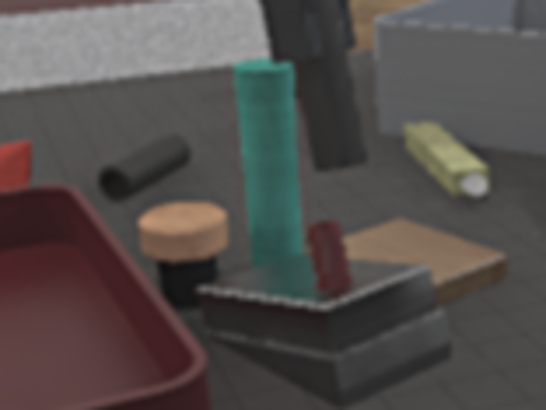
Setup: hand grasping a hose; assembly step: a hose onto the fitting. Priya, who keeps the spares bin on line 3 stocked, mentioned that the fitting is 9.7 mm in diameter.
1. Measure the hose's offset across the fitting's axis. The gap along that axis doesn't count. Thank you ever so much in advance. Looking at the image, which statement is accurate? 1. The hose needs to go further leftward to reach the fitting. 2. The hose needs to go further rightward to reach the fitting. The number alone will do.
1

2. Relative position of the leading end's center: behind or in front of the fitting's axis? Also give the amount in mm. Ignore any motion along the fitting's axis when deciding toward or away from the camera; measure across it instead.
Can't tell exactly from this view: probably between 0.0 mm and 19.0 mm behind. A closer look or another angle would help.
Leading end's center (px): (340, 165)
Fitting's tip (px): (323, 224)
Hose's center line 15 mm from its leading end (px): (329, 107)
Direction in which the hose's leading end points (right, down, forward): [0.18, 0.96, 0.21]

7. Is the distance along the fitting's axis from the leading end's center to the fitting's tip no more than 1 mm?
No
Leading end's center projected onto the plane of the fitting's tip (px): (349, 209)
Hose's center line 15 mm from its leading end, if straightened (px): (330, 107)
